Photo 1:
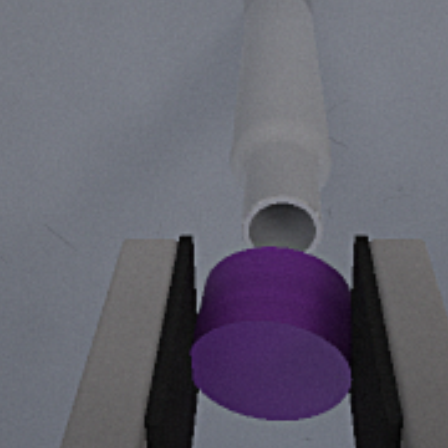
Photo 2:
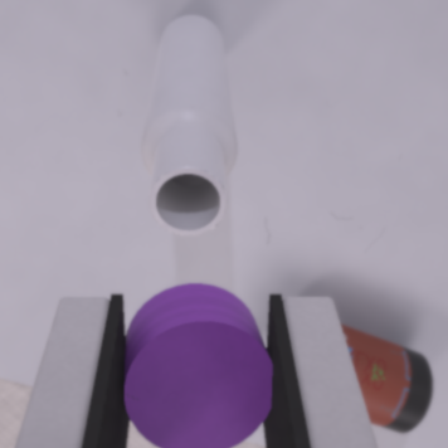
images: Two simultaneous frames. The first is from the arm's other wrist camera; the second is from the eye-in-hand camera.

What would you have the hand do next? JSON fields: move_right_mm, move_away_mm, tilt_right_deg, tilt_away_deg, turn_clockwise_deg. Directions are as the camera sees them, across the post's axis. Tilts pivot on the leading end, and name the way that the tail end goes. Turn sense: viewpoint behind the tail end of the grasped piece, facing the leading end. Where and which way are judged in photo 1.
{"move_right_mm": 0.7, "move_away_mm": 8.8, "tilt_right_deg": 6, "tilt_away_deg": -10, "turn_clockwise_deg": 0}
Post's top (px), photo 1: (282, 231)
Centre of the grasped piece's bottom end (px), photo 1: (278, 297)
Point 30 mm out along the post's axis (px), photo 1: (284, 368)
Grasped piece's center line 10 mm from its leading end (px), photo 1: (269, 364)
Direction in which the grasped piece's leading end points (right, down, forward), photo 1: [0.10, -0.56, 0.82]
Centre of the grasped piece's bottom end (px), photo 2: (192, 344)
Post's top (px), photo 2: (188, 202)
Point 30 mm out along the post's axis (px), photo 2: (185, 310)
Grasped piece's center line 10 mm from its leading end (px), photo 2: (199, 384)
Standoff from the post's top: 26.5 mm
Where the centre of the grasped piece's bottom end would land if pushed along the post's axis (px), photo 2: (193, 245)
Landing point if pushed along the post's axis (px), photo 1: (277, 186)
